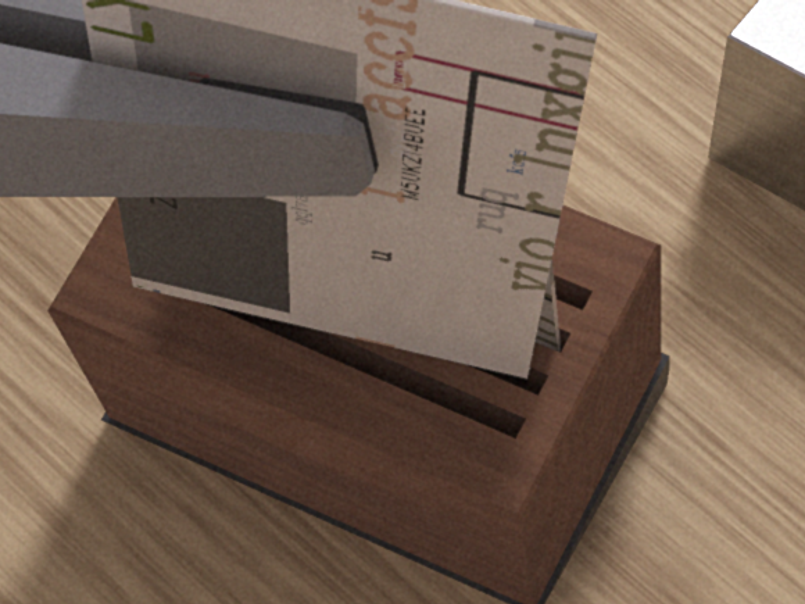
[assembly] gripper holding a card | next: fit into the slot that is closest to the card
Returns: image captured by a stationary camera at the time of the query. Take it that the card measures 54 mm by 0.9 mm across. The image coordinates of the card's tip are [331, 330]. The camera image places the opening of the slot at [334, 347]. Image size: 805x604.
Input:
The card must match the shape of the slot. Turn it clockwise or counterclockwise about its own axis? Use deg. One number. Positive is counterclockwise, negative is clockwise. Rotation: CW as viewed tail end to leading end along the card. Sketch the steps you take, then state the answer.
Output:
Across its leading end, its midline runs from [144, 286] to [517, 373]
Matched to the slot, that would run from [161, 247] to [502, 413]
So it's rolled about 14° counterclockwise
Answer: -14

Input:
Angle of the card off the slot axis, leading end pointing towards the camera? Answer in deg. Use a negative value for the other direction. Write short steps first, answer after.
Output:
If it were straight, the card would be seen about 26° from end-on
It's seen about 24° from end-on
Its tail end leans 26 - 24 = 2° towards the camera, so its leading end points away from the camera
Answer: -2

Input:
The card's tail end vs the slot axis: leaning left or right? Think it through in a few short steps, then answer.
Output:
Leading end at [331, 330]
50 mm back along its center line: [331, 149]
If it were straight, that would be at [273, 147]
The difference has a component of 55.4 px right
At about 8.8 px/mm, that's 55.4 / 8.8 = 6.3 mm
Its tail end leans asin(6.3 / 50) = 7° that way, so its leading end points left
Answer: right
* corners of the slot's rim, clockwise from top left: [160, 259], [526, 418], [515, 438], [149, 279]
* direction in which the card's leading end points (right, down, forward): [-0.08, 0.33, 0.94]
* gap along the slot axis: 4.7 mm
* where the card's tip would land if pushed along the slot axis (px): [335, 344]
